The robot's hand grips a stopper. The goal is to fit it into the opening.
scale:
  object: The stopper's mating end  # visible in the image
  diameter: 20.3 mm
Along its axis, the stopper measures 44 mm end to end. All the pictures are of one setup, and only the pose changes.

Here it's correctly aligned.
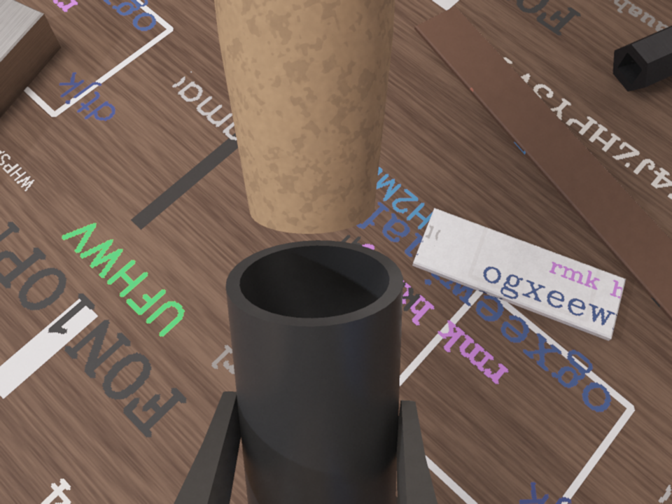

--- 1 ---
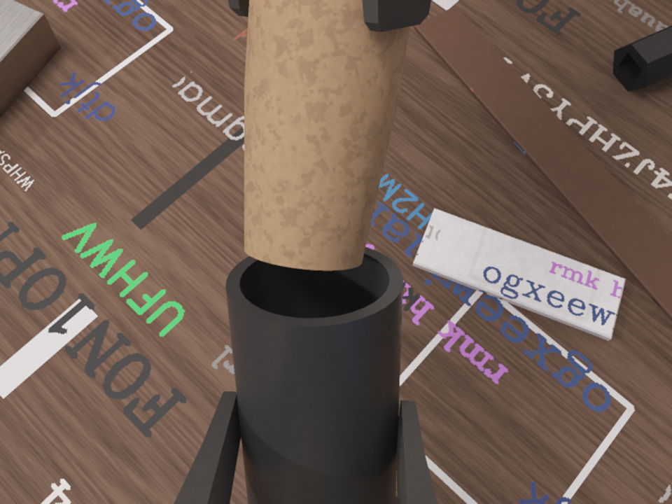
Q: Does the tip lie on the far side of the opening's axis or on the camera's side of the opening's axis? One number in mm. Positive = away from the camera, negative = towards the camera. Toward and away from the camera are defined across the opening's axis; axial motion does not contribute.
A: 1.6
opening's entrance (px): (314, 278)
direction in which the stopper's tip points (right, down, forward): [-0.12, 0.97, 0.21]
